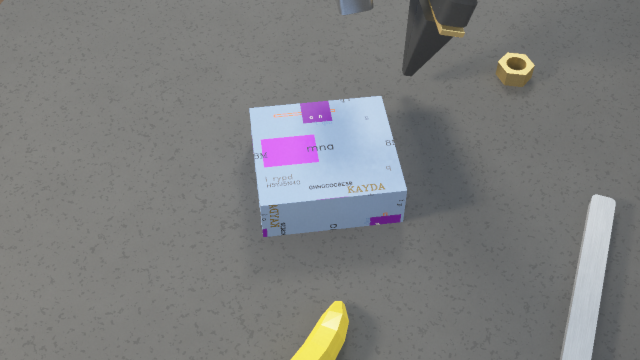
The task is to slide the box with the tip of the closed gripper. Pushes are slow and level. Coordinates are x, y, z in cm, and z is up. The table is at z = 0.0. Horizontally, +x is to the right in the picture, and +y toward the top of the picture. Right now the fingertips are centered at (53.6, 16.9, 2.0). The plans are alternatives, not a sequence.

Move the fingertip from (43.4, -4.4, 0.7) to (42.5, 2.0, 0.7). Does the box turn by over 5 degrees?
Yes.

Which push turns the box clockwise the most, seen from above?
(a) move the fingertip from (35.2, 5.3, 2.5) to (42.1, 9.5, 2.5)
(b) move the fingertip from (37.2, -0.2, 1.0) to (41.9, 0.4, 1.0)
(a)

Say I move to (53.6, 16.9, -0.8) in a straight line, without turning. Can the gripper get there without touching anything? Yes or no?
No

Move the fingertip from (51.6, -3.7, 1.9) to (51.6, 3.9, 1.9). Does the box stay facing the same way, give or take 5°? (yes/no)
no

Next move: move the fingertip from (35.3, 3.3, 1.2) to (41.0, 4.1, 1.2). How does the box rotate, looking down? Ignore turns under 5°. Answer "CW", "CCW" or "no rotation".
no rotation

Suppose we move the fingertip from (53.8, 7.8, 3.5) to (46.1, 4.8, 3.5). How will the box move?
It slides along with almost no turn.
